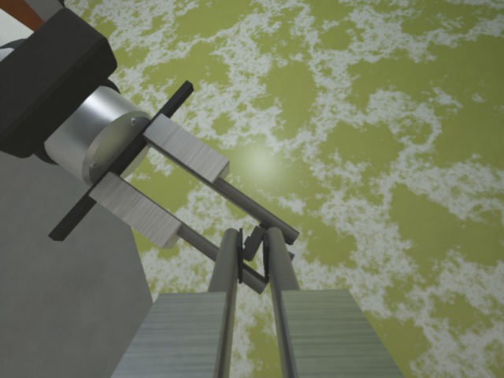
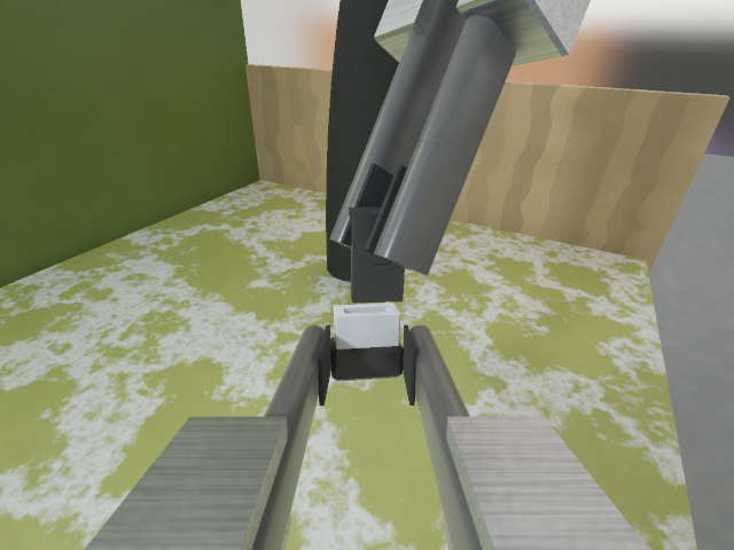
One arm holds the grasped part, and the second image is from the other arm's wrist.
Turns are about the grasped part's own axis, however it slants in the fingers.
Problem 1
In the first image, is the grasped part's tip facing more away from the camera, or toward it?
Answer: away

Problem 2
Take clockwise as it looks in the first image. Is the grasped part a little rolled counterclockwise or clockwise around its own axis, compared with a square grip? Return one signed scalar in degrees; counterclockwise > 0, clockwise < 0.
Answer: -29

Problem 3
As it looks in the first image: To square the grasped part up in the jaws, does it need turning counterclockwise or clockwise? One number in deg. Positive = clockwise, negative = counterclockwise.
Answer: -29
